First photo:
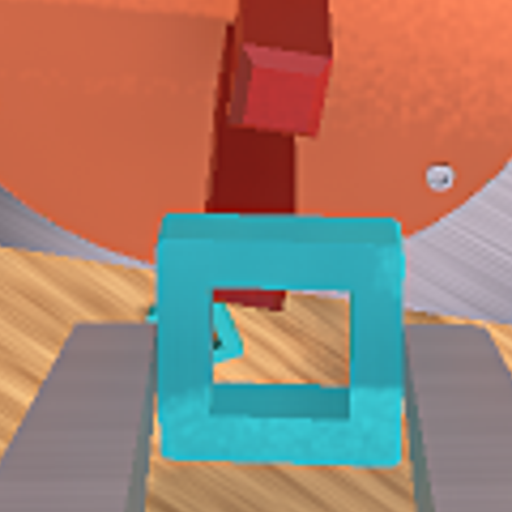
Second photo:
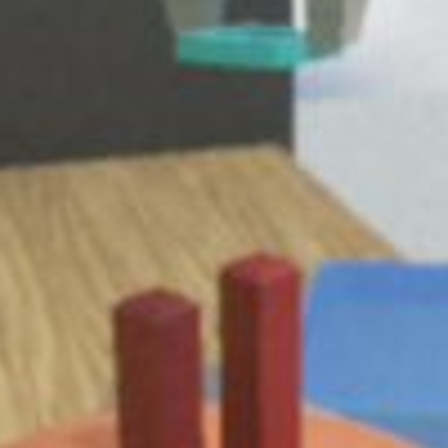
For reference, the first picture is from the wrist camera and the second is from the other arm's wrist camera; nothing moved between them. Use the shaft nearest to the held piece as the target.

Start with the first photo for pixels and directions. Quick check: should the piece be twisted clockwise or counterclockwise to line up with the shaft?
clockwise
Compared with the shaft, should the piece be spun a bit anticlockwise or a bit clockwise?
clockwise
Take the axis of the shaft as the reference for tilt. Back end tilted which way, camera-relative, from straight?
Toward the camera.
